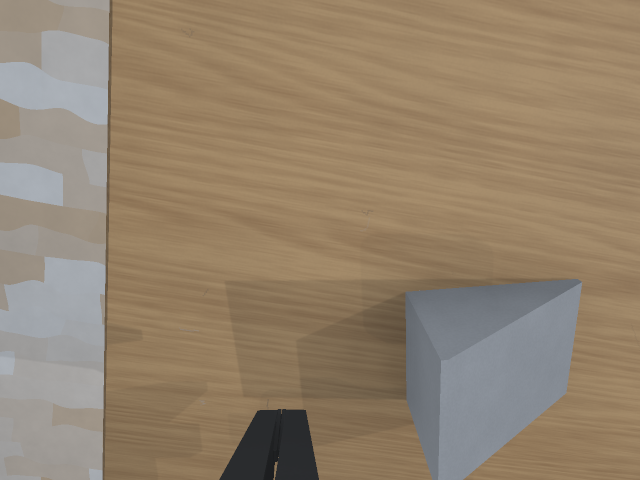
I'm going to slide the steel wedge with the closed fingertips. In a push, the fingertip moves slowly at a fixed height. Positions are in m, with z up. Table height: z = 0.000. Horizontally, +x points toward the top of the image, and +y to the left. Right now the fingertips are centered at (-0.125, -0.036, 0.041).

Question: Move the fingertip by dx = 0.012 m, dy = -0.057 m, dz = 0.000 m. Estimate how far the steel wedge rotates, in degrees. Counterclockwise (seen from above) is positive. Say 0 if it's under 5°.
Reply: -18

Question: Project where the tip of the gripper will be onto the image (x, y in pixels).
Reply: (470, 381)

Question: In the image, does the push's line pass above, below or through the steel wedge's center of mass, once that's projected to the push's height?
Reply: Above it

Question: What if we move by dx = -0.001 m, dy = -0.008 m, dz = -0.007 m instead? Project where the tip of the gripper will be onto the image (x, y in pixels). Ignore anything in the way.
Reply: (306, 401)

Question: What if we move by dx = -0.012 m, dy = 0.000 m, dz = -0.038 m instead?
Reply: (289, 370)

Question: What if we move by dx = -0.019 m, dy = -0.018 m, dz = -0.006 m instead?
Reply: (337, 445)
